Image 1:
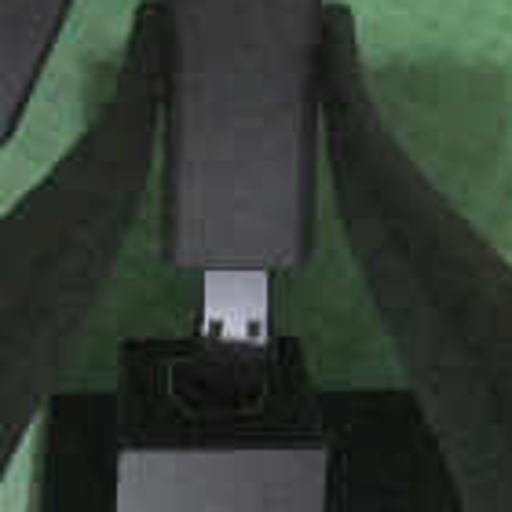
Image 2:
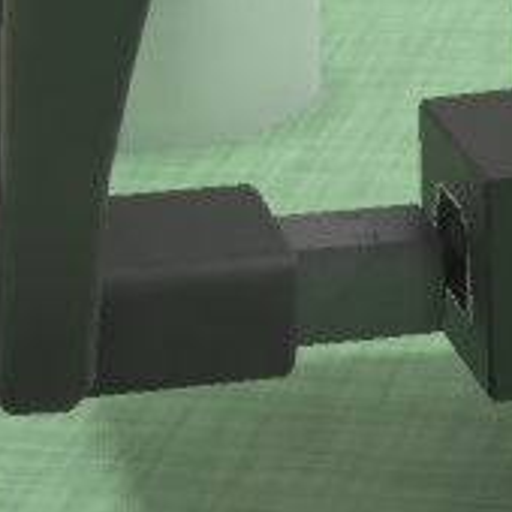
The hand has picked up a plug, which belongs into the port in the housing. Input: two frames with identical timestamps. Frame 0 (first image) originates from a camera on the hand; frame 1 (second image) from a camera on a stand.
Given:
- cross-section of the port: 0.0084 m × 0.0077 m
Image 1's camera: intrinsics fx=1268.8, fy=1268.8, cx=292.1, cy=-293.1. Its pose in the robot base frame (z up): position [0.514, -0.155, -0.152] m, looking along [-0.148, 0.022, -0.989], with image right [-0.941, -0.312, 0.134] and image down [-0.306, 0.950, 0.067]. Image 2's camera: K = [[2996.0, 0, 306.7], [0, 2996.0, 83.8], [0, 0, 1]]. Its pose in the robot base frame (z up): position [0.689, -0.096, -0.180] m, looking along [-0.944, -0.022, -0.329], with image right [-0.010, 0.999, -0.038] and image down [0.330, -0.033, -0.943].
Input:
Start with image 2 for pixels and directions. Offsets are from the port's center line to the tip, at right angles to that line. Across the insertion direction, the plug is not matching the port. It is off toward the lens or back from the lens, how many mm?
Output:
Back from the lens, 2.1 mm.
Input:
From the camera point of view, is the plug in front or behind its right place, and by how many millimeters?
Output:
Behind, 2.1 mm
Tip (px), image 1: (233, 362)
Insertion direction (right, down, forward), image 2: [0.97, -0.11, 0.21]
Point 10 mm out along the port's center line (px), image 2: (320, 264)
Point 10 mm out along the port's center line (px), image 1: (225, 282)
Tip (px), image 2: (429, 263)
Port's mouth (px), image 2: (452, 247)
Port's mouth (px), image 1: (217, 386)
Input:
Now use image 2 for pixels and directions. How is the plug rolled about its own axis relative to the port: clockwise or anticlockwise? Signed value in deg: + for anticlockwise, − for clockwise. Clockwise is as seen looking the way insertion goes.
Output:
-6
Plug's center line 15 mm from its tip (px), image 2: (234, 282)
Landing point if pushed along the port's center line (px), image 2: (447, 261)
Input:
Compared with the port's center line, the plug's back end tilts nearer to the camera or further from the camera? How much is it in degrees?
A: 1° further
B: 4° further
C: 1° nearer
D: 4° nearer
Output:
D
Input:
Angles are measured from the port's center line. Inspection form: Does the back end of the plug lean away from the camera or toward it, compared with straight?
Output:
The back end leans 4° toward the camera.
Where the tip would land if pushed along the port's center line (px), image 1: (232, 375)
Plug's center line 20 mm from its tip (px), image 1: (239, 160)
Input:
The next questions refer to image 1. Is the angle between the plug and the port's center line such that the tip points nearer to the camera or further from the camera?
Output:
Further
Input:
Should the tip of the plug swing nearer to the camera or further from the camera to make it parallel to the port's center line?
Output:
Nearer
